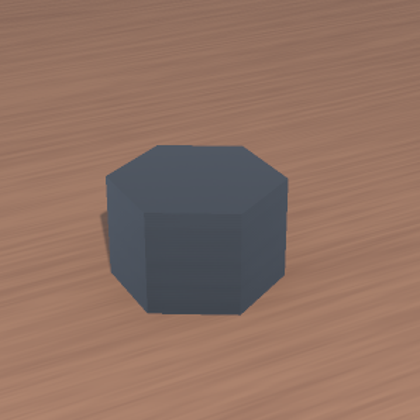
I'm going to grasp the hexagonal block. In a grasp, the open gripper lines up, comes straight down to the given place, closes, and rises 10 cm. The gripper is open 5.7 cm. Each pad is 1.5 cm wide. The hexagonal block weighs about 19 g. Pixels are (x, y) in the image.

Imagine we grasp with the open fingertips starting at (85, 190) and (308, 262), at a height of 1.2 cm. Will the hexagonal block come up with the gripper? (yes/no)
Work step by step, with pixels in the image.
Way in: clear.
The fingers overlap it by 1.1 cm from their tips.
Width at the pads: 3.2 cm
Once gripped, the pads press on it head-on.
Weight: about 19 g
Center of mass: (197, 226), 0.2 cm horizontally from the middle of where it's gripped
The pads can hold that.
Answer: yes
